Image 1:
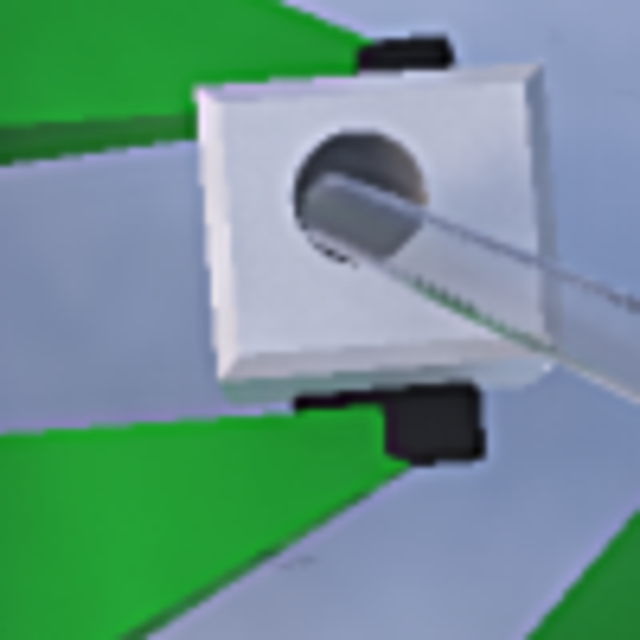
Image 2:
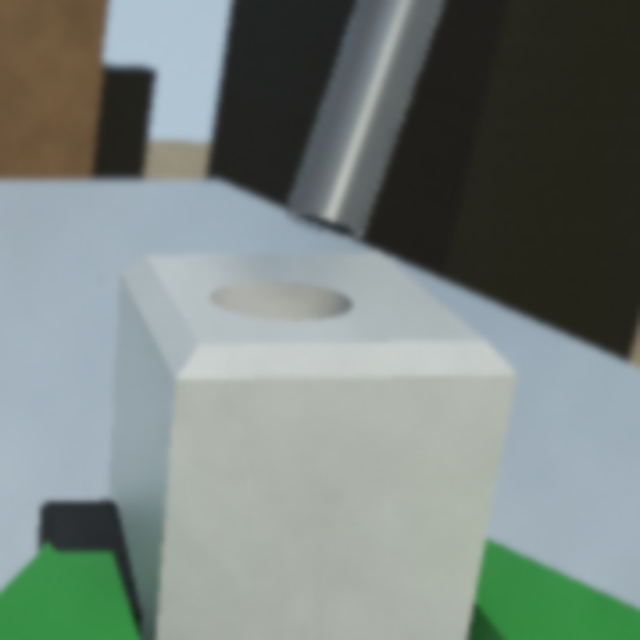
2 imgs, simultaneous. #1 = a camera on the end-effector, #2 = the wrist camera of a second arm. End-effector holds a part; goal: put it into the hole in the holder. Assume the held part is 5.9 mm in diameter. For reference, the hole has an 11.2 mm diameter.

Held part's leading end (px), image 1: (335, 211)
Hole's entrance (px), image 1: (360, 196)
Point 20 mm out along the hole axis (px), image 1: (366, 156)
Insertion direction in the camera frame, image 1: [-0.04, 0.00, 1.00]
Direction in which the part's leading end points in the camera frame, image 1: [-0.37, -0.29, 0.88]
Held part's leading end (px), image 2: (323, 225)
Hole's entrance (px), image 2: (280, 300)
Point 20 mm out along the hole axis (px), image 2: (310, 28)
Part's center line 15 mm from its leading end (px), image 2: (391, 27)
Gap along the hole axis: 6 mm
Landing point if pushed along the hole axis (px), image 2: (313, 308)
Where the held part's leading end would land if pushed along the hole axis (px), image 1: (334, 222)
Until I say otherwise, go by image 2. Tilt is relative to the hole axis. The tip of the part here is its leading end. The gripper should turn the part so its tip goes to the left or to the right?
So the tip goes to the right.
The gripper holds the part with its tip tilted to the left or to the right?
The tip is tilted to the left.
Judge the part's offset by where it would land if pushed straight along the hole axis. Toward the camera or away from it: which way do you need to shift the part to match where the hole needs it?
Away
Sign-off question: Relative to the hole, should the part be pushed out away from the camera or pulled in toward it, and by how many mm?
Out away from the camera, 2 mm
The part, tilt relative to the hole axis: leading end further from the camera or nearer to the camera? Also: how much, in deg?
Nearer, 24°
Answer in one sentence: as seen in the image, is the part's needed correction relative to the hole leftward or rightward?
Its needed correction is leftward.
